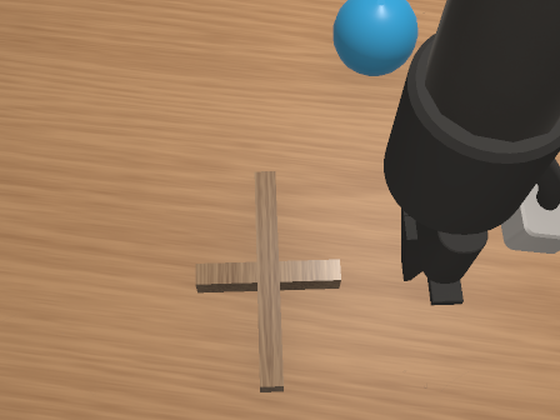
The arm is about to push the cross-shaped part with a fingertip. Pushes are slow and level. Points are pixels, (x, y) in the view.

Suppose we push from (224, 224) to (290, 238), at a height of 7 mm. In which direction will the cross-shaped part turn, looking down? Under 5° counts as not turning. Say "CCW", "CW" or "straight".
CW
